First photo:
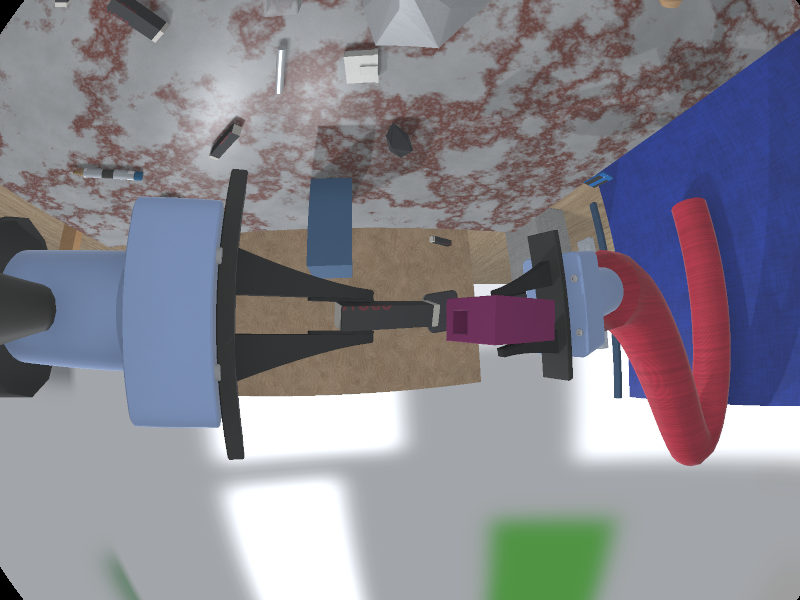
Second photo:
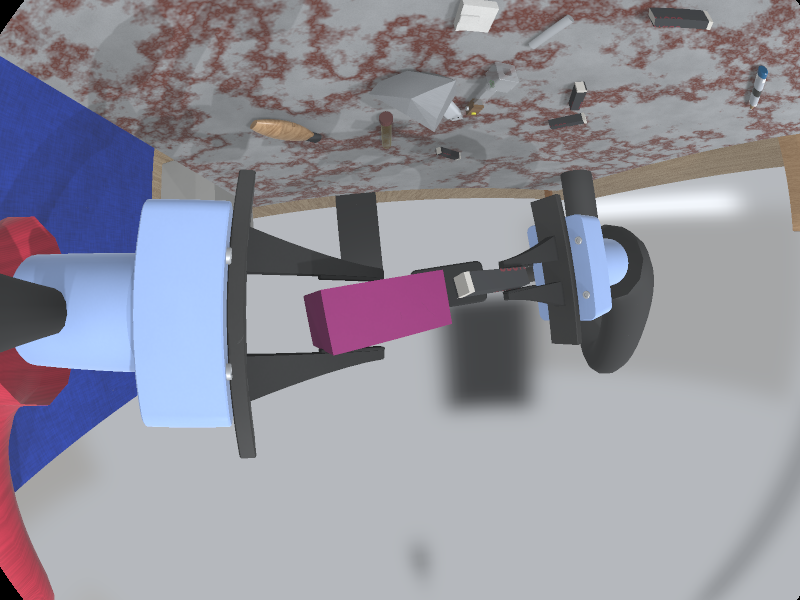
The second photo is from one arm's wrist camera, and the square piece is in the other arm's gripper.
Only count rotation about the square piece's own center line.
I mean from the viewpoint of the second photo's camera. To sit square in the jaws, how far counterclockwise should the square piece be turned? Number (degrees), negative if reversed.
-13
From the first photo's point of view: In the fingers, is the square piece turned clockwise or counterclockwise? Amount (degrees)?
Clockwise, 13°
